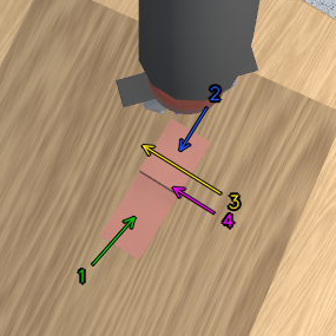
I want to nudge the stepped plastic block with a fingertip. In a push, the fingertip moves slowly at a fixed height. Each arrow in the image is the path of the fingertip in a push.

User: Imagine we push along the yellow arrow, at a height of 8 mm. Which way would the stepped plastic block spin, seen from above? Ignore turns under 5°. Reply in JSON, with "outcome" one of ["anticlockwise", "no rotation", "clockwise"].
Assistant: {"outcome": "anticlockwise"}

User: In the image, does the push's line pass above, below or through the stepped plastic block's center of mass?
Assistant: Above it

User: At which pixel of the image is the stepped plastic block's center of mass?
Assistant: (161, 180)

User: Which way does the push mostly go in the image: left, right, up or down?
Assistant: left

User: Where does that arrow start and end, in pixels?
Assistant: From (220, 193) to (143, 145)
